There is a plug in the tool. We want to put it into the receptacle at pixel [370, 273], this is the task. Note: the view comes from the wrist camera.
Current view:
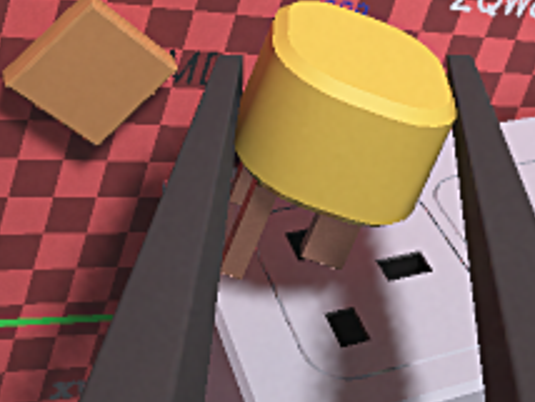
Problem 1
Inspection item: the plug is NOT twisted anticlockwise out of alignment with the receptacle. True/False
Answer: True

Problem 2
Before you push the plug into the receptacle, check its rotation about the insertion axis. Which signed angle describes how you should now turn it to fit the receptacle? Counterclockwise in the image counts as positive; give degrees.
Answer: +23°

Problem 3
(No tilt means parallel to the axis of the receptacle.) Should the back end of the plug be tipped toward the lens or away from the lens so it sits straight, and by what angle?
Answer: Toward the lens, 9°

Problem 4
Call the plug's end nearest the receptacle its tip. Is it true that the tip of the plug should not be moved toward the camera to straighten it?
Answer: Yes

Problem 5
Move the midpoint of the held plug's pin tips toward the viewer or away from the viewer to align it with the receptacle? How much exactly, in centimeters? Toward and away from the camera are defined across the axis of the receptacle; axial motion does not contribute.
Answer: Away, 0.74 cm

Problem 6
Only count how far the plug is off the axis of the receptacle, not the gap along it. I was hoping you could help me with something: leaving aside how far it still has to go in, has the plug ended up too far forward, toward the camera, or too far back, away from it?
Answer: forward
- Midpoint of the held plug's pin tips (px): (283, 246)
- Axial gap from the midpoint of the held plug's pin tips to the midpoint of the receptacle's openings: 1.00 cm
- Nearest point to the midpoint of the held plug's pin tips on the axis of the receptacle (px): (376, 232)
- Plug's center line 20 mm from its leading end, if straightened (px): (292, 157)
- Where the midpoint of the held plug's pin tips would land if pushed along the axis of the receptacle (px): (278, 289)
